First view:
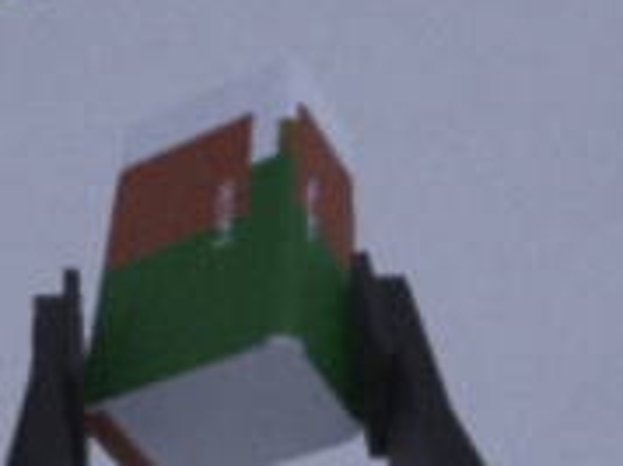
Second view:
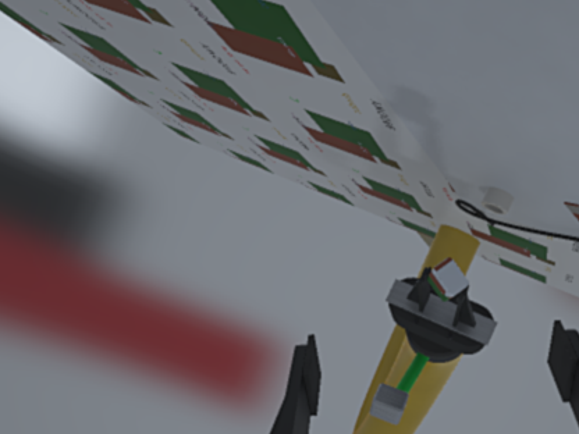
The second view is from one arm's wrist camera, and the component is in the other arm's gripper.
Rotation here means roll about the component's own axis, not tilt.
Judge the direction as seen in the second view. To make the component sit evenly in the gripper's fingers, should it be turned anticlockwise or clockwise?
anticlockwise
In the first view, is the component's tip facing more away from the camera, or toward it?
away
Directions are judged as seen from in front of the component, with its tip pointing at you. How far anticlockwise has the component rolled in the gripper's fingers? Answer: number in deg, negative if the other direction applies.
-30.1
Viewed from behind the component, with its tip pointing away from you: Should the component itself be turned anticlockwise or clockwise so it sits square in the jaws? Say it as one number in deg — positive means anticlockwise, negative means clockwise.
-30.1
